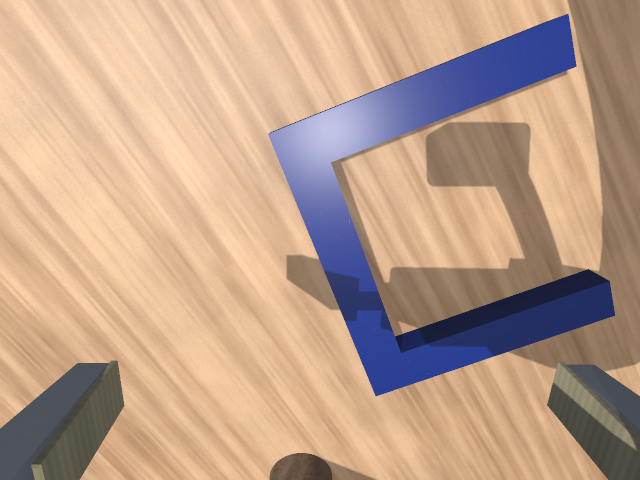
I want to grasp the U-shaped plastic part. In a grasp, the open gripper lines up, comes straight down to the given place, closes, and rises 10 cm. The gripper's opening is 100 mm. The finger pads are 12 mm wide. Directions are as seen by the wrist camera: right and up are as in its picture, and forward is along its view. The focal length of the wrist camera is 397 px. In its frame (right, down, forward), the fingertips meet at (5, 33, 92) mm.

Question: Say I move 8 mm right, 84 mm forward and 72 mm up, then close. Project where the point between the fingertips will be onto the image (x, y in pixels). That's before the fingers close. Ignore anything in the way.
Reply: (348, 152)

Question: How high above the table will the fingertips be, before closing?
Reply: 6 mm

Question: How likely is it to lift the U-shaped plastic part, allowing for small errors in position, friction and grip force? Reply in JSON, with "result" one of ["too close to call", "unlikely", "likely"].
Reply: {"result": "likely"}

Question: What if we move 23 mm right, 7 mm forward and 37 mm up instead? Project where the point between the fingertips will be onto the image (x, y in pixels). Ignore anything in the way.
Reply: (432, 223)

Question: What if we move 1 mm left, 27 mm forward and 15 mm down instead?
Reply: (334, 400)

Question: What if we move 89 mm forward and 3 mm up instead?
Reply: (331, 306)
